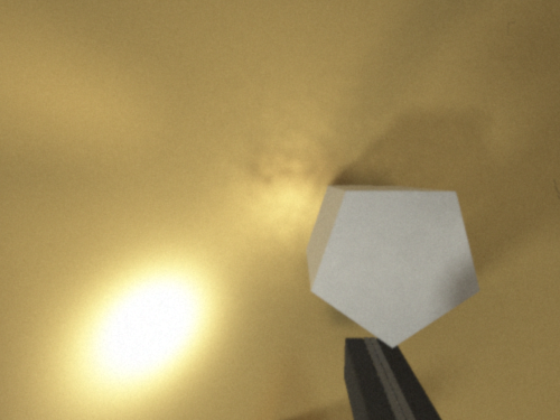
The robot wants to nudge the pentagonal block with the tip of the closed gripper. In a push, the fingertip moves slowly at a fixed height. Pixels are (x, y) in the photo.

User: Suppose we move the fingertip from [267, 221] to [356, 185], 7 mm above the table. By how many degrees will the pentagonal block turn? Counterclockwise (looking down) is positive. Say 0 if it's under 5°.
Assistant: -36
